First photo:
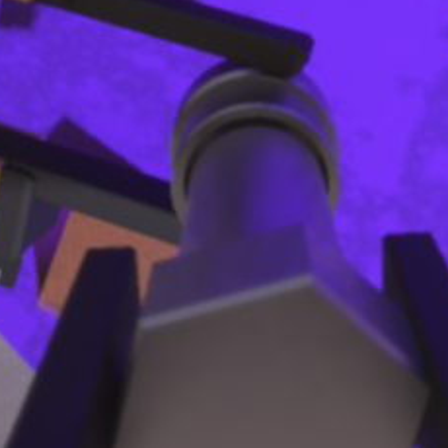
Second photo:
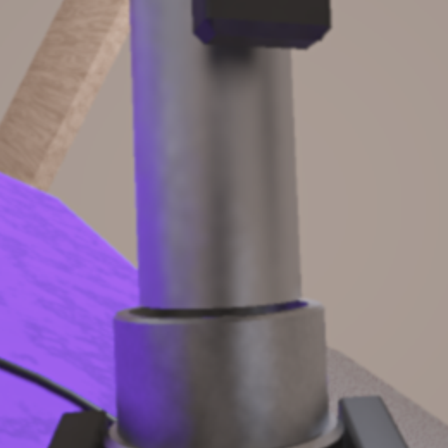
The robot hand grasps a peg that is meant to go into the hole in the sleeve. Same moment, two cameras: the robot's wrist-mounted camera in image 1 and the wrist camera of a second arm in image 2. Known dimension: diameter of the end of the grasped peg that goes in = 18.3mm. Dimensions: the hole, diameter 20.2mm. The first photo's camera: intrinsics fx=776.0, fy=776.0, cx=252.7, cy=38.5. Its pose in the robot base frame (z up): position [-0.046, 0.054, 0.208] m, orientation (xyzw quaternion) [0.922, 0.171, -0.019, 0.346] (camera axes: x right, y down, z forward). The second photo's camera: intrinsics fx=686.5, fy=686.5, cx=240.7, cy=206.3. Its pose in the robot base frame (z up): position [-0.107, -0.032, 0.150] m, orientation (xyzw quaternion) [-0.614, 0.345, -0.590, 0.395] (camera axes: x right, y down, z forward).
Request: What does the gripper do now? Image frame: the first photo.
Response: It's lined up and straight, so slide it straight in.
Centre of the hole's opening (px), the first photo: [256, 186]
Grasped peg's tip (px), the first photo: [256, 190]
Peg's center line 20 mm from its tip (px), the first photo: [260, 261]
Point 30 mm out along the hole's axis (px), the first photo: [261, 303]
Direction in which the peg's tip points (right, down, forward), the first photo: [-0.01, -0.21, 0.98]
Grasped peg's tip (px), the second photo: [220, 299]
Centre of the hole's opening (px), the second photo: [219, 306]
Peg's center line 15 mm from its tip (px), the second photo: [215, 167]
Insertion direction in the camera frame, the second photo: [0.04, 1.00, -0.05]
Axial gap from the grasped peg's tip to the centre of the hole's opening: 1 mm
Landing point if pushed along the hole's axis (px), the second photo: [221, 306]
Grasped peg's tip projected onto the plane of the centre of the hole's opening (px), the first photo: [256, 188]
